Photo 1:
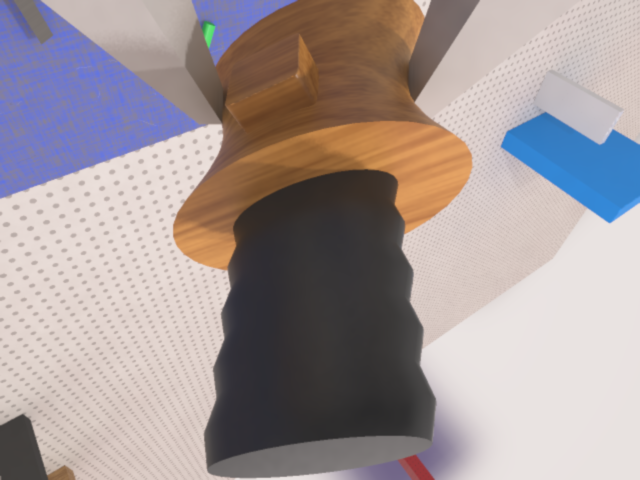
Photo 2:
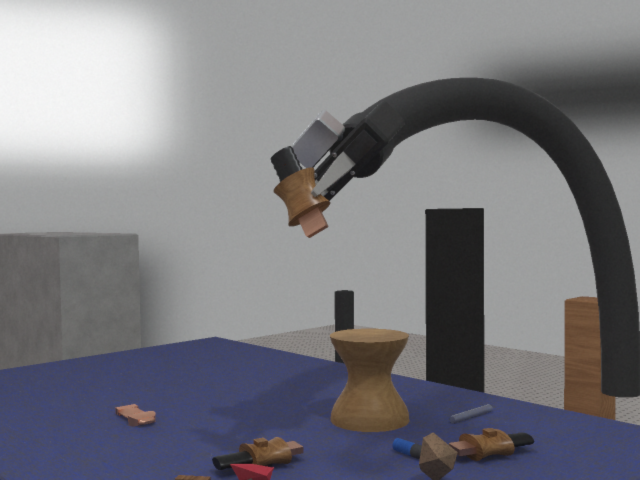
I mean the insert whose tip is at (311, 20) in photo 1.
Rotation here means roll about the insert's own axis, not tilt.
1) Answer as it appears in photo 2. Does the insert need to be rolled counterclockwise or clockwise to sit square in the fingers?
Counterclockwise
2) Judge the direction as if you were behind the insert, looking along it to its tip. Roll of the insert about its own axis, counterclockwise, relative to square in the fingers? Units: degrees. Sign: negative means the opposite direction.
27
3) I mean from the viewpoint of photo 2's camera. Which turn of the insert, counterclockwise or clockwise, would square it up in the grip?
Counterclockwise
